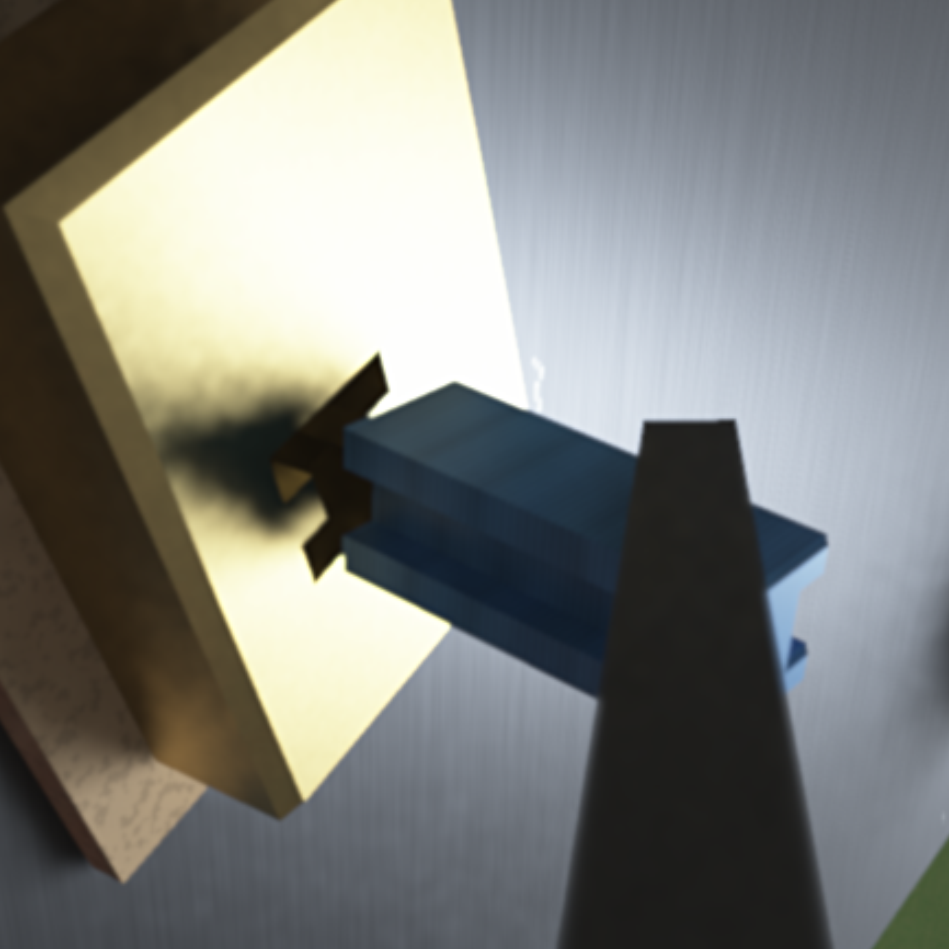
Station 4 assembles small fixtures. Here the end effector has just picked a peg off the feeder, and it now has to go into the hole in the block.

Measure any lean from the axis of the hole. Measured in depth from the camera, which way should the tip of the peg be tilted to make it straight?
Toward the camera
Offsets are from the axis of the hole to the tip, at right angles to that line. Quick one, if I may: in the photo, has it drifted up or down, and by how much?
Up, 1 mm
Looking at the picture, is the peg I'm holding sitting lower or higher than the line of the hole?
higher
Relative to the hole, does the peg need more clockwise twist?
No.
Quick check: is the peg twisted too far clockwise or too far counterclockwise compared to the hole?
clockwise
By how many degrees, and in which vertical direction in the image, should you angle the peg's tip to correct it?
3.9° down
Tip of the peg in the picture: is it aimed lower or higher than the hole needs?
higher
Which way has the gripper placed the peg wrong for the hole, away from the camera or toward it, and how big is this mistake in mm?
Away from the camera, 2 mm.
